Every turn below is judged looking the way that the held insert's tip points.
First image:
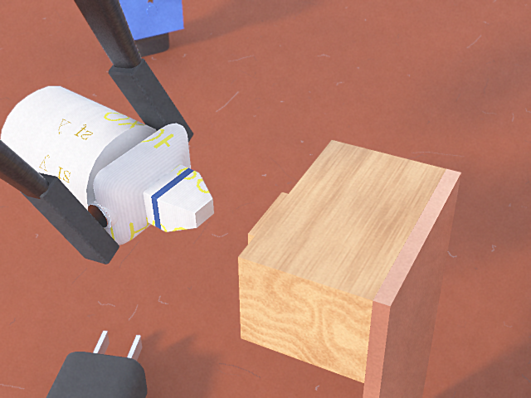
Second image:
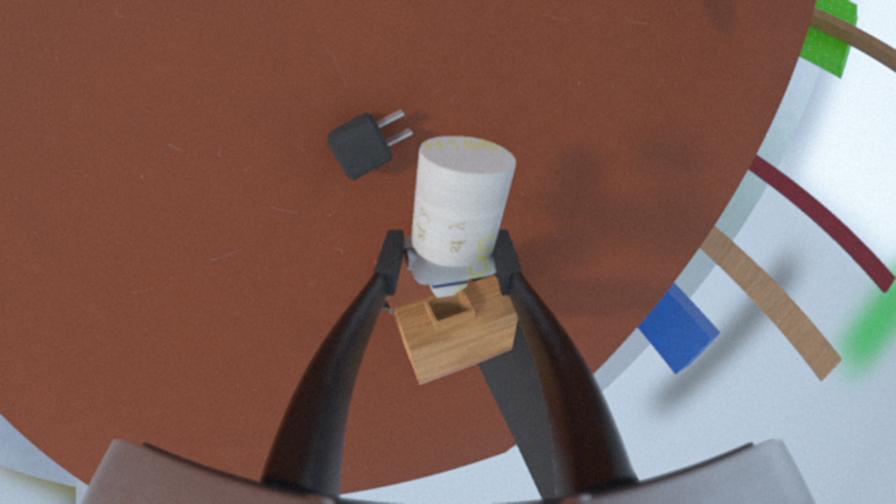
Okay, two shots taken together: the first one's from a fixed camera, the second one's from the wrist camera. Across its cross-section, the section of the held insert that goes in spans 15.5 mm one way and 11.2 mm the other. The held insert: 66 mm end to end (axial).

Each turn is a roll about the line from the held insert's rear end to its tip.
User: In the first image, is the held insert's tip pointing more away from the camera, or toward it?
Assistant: toward
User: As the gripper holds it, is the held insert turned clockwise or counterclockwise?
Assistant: counterclockwise
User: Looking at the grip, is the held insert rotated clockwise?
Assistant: no
